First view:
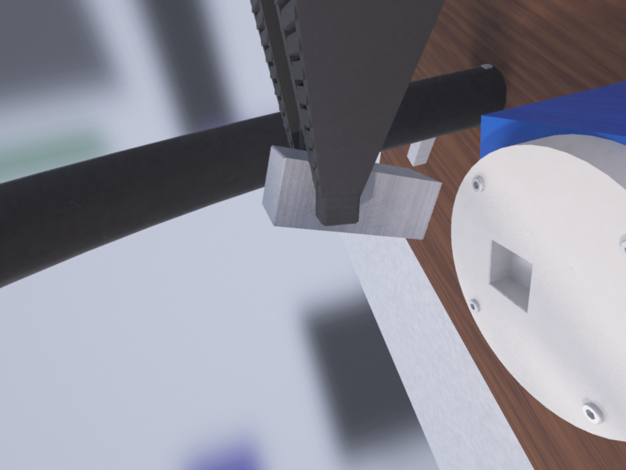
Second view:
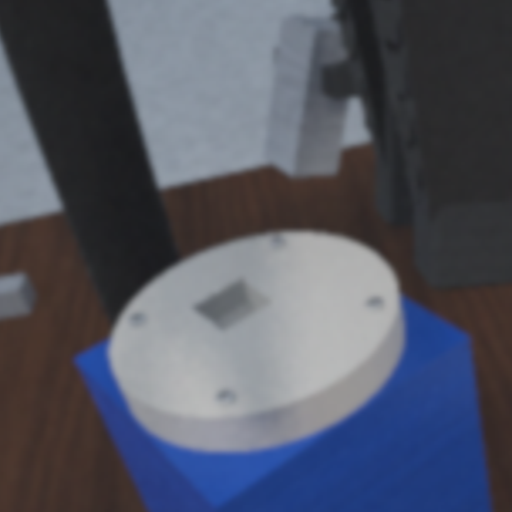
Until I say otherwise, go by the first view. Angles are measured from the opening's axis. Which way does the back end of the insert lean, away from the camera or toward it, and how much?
Toward the camera, 16 degrees.
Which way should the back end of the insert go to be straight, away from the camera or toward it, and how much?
Away from the camera, 16 degrees.
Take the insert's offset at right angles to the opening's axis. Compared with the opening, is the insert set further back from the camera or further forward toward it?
Further forward
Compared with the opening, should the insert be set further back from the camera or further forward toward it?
Further back
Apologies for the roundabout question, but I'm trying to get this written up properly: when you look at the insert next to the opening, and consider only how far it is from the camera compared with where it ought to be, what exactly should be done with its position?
Move it farther from the camera
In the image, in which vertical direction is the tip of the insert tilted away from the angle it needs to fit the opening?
Down
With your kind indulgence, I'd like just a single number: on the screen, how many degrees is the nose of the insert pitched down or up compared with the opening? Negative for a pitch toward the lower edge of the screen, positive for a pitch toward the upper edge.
-17°
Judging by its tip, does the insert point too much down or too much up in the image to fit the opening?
down
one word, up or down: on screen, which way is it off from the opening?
up
